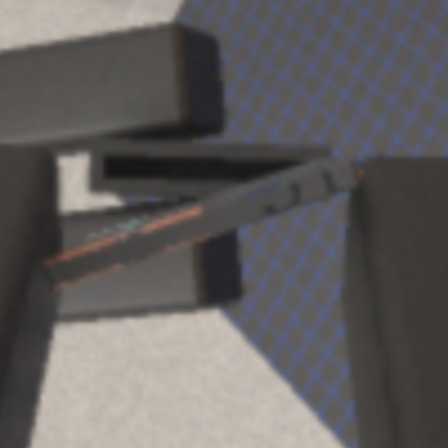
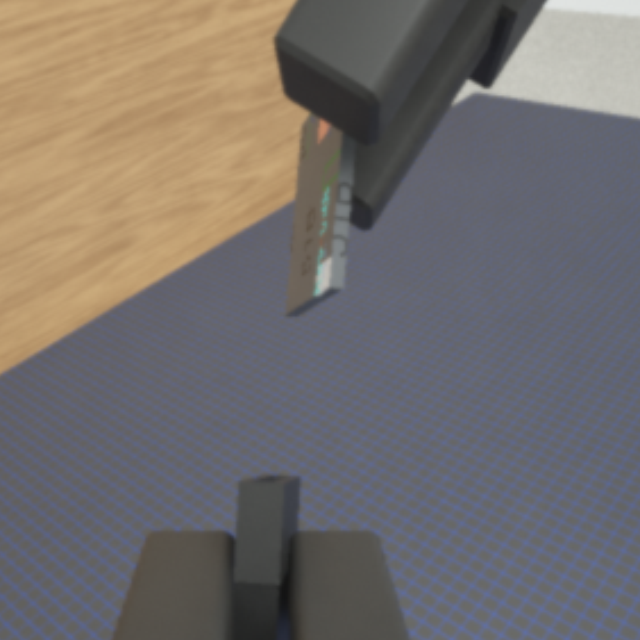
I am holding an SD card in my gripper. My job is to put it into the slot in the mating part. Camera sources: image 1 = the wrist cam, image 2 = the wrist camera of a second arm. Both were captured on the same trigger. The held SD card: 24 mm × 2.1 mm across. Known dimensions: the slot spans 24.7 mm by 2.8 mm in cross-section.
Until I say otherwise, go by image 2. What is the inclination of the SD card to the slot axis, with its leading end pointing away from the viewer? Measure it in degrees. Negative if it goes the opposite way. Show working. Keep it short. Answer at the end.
Leading end at [311, 304]
20 mm back along its center line: [322, 172]
If it were straight, that would be at [317, 173]
The difference has a component of 0.4 px toward the viewer
At about 2.62 px/mm, that's 0.4 / 2.62 = 0.2 mm
Its back end leans asin(0.2 / 20) = 1° that way, so its leading end points away from the viewer
Answer: +1

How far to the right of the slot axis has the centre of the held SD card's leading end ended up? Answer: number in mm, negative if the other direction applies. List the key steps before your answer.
Leading end at [311, 304], slot at [273, 478]
Gap along the axis ≈ 27.1 mm
Pushed straight in, it lands at [302, 480]
Its miss has a component of 28.6 px to the right
Scale that way ≈ 6.41 px/mm
Offset = 28.6 / 6.41 = 4.5 mm
Answer: +4.5

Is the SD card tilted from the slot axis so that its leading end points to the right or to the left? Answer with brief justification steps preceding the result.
Leading end at [311, 304]
20 mm back along its center line: [322, 172]
If it were straight, that would be at [317, 173]
The difference has a component of 4.6 px to the right
At about 6.53 px/mm, that's 4.6 / 6.53 = 0.7 mm
Its back end leans asin(0.7 / 20) = 2° that way, so its leading end points to the left
Answer: Left

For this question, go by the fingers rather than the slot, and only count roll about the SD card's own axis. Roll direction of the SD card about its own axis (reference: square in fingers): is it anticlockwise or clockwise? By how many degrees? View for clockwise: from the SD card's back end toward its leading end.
Anticlockwise, 20°

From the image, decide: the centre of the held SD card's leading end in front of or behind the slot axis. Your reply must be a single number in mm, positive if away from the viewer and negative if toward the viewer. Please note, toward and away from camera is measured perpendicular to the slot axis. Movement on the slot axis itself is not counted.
-0.5

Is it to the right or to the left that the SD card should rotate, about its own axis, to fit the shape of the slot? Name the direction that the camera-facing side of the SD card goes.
Left

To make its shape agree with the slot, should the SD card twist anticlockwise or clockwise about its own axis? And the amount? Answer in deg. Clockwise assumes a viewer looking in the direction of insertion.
Clockwise, 20°

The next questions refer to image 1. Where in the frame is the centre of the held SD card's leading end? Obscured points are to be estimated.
[207, 208]

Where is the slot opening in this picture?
[209, 169]

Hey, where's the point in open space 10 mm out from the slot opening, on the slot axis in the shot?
[209, 166]

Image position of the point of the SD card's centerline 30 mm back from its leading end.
[204, 222]

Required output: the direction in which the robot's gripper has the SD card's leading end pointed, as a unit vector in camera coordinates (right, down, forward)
[-0.01, 0.08, 1.00]

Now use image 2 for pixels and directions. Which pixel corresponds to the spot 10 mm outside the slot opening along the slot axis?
[276, 414]

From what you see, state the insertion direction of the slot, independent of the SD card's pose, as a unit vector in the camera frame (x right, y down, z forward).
[-0.05, 1.00, 0.03]

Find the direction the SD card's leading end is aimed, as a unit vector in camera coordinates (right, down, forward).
[-0.08, 1.00, 0.04]

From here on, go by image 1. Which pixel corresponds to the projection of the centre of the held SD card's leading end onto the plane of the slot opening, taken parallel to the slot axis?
[207, 208]
